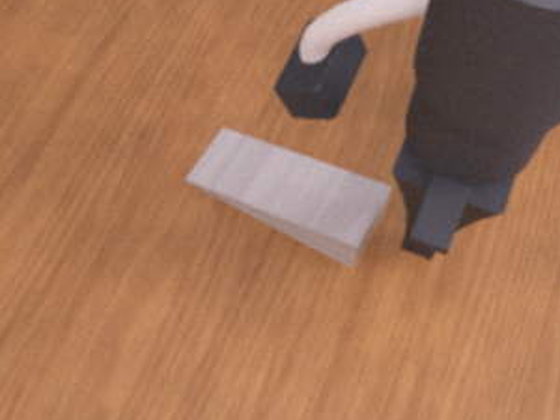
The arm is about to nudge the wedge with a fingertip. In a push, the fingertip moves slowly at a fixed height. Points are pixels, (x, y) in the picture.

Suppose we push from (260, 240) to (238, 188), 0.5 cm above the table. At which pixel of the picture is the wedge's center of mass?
(307, 199)

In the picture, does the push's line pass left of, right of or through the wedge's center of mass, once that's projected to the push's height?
Left of it

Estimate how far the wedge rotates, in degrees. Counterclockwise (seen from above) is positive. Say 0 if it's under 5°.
-19
